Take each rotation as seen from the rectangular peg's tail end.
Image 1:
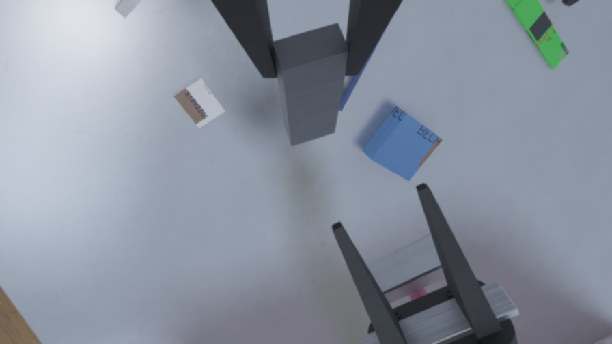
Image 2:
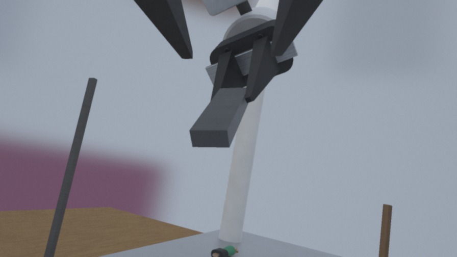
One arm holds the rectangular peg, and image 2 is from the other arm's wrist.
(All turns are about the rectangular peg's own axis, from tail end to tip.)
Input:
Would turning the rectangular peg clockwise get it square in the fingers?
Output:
yes

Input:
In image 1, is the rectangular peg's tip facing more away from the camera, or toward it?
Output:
away

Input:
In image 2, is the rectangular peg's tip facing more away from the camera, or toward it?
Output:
toward
